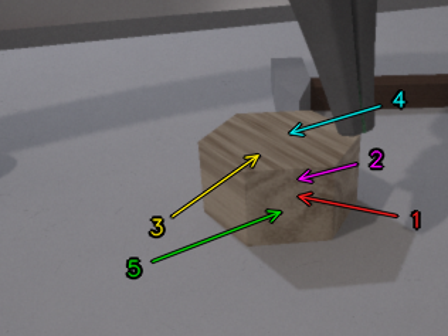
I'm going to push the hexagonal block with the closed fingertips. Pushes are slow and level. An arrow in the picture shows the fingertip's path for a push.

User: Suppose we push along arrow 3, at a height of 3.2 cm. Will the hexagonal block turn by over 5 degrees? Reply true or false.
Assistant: true
